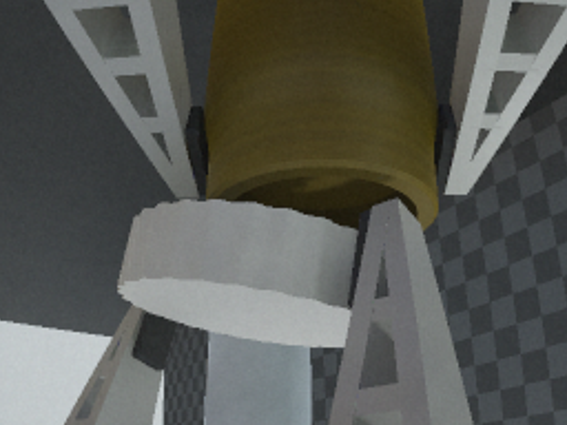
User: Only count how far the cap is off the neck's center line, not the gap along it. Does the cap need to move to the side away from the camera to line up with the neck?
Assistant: No
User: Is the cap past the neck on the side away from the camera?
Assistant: Yes
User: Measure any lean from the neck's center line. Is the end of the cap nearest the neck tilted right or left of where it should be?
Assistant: right
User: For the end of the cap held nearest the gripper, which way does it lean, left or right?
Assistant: left
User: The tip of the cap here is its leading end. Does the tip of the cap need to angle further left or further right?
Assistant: Further left
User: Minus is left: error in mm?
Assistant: -9.6 mm
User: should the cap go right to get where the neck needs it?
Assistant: yes
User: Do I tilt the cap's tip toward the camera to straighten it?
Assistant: No.
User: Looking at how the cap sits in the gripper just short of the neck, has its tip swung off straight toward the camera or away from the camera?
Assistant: Its tip has swung 3° toward the camera.
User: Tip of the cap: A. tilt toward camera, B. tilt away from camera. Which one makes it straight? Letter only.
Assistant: B
